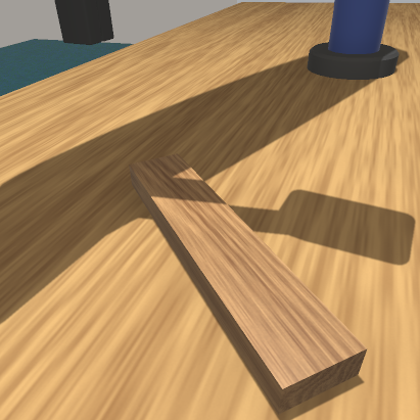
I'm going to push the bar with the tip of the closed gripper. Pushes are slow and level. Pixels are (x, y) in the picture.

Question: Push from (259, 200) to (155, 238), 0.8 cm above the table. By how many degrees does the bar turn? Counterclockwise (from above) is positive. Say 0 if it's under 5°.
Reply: 34

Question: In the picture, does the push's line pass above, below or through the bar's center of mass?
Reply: Above it

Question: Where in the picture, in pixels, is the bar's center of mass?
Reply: (210, 239)

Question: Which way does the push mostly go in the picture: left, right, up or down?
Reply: left
